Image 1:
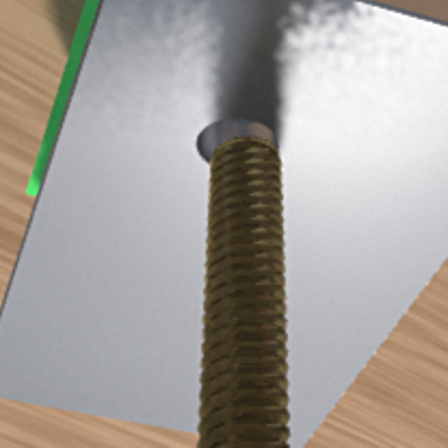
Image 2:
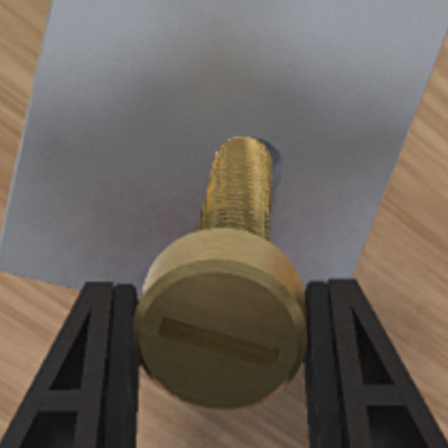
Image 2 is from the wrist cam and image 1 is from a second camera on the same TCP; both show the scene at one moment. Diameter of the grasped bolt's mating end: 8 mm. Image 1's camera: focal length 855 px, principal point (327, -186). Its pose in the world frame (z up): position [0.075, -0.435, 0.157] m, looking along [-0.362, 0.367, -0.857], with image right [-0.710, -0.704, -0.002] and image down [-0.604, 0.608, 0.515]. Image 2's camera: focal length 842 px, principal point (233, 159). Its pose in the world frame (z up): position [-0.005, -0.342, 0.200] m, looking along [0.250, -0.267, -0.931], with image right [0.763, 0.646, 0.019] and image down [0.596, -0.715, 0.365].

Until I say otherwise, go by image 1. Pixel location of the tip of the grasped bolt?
(246, 156)
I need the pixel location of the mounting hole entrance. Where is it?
(237, 146)
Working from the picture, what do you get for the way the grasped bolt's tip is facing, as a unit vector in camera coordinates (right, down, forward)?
[-0.07, -0.54, 0.84]
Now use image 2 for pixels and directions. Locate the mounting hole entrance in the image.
(250, 169)
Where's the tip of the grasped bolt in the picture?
(243, 162)
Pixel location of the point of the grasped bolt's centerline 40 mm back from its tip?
(221, 318)
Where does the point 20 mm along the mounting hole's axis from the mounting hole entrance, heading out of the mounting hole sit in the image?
(257, 235)
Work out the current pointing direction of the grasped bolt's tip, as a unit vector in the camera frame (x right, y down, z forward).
[0.06, -0.35, 0.94]
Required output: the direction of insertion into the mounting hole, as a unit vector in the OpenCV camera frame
[-0.02, -0.36, 0.93]
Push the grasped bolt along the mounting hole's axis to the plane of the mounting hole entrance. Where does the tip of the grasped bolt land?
(243, 161)
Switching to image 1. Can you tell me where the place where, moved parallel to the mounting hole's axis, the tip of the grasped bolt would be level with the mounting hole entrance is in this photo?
(246, 153)
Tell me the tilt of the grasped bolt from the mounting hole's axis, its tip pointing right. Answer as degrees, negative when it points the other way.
-5
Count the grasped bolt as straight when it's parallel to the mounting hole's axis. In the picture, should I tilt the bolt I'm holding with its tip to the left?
No
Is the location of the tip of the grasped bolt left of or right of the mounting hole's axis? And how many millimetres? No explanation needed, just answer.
Right, 1 mm
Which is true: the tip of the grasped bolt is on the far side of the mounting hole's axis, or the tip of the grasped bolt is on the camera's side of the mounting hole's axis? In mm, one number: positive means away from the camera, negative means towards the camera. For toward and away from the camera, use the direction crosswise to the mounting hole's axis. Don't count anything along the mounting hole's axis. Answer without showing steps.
1
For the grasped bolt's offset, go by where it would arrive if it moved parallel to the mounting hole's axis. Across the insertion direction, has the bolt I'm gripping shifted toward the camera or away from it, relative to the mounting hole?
It has shifted away from the camera.
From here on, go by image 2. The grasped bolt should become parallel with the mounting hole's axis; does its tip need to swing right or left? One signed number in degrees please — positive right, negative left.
-4
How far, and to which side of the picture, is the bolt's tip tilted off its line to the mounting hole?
4° to the right
